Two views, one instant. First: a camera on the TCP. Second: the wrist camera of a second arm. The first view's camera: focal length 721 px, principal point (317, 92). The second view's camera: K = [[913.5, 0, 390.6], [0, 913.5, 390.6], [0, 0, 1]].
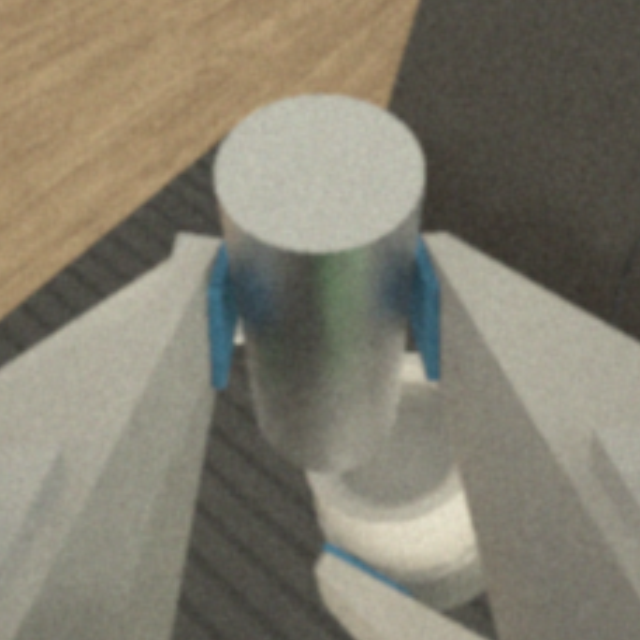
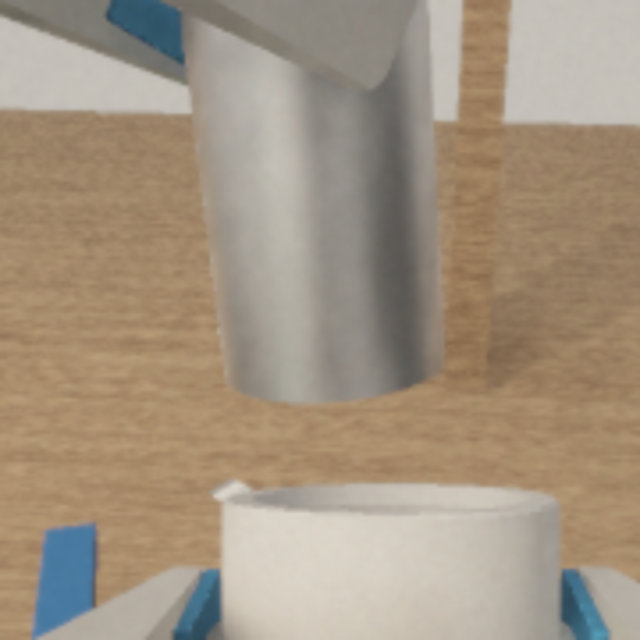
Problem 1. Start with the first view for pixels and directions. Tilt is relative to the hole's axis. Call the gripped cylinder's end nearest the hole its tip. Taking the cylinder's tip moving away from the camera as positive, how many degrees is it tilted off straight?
18°

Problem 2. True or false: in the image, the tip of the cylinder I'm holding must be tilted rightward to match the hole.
True

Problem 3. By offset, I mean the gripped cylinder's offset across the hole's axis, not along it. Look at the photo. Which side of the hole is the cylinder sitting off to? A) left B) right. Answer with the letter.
A

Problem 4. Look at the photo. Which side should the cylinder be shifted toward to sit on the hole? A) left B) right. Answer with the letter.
B
